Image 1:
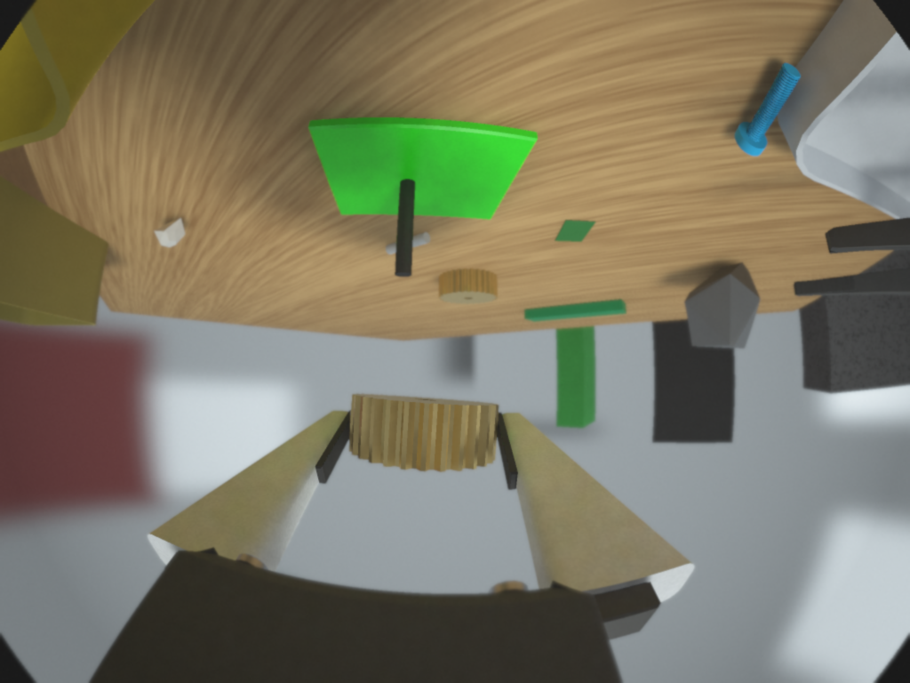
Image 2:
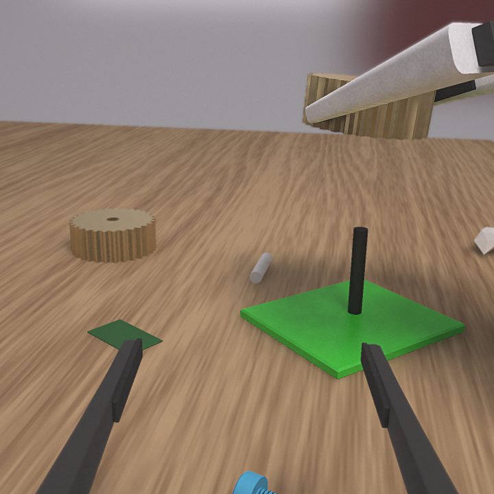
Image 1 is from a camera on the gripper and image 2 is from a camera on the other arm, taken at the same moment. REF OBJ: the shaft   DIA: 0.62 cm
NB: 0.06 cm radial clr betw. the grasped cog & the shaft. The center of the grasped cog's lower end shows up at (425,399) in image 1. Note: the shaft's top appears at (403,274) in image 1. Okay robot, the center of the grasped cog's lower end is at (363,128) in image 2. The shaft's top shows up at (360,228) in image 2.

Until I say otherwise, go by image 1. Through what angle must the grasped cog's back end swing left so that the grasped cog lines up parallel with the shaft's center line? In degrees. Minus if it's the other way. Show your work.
Leading end at (425,399)
10 mm back along its center line: (423,429)
If it were straight, that would be at (425,429)
The difference has a component of 2.1 px left
At about 2.98 px/mm, that's 2.1 / 2.98 = 0.7 mm
Its back end leans asin(0.7 / 10) = 4° that way, so its leading end points right
=> -4

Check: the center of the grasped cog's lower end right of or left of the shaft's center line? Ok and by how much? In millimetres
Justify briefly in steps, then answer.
Leading end at (425,399), shaft at (403,274)
Gap along the axis ≈ 44.1 mm
Pushed straight on, it lands at (426,270)
Its miss has a component of 23.1 px right
Scale that way ≈ 2.81 px/mm
Offset = 23.1 / 2.81 = 8.2 mm
=> 8.2 mm right

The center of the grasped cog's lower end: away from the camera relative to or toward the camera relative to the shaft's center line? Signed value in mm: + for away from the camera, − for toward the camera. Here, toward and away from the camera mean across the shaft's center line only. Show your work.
Image 1: leading end at (425,399), shaft at (403,274)
Image 2: leading end at (363,128), shaft at (360,228)
Let g be the gap along the axis, d the offset away from image 1's camera, and s the offset to the right in image 1
s ≈ 8.2 mm
In image 1 it looks 40.7 mm out along the axis: 0.96 g + 0.28 d - 0.01 s = 40.7
In image 2 it looks -1.8 mm across the axis (right is positive): -0.72 d - 0.69 s = -1.8
Solving: g = 44.0 mm, d = -5.4 mm
=> -5.4

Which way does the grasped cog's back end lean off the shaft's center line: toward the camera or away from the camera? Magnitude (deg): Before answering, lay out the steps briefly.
Leading end at (425,399)
10 mm back along its center line: (423,429)
If it were straight, that would be at (425,429)
The difference has a component of 0.2 px toward the camera
At about 0.52 px/mm, that's 0.2 / 0.52 = 0.4 mm
Its back end leans asin(0.4 / 10) = 2° that way, so its leading end points away from the camera
=> 2° toward

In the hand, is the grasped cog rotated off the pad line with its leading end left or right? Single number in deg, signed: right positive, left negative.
+4
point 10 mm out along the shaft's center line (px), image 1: (402,301)
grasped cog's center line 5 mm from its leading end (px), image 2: (365,115)
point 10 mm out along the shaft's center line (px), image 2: (362,206)
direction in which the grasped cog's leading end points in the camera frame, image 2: [-0.10, 0.94, 0.32]
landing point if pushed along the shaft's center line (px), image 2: (356,235)
